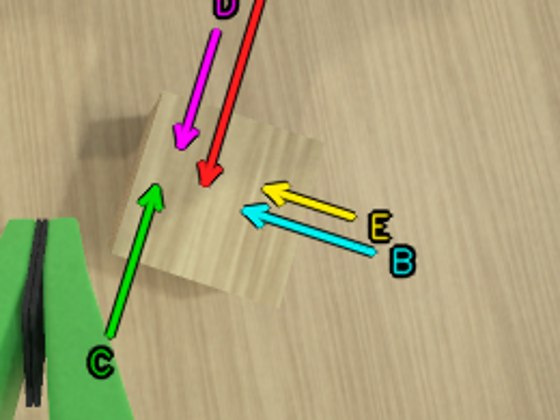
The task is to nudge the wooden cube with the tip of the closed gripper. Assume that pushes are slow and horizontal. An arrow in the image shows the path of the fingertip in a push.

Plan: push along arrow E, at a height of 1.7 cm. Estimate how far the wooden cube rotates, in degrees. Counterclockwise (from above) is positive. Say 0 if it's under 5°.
11
